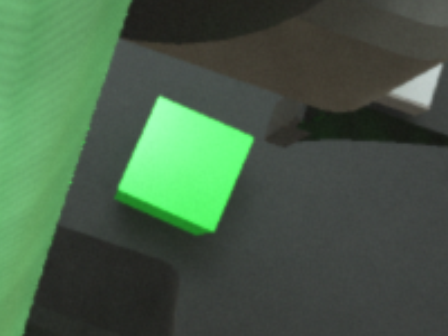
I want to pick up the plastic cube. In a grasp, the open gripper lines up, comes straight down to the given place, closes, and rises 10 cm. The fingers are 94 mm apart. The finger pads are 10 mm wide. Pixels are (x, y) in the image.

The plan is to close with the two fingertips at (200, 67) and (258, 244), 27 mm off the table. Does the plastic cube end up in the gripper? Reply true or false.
false
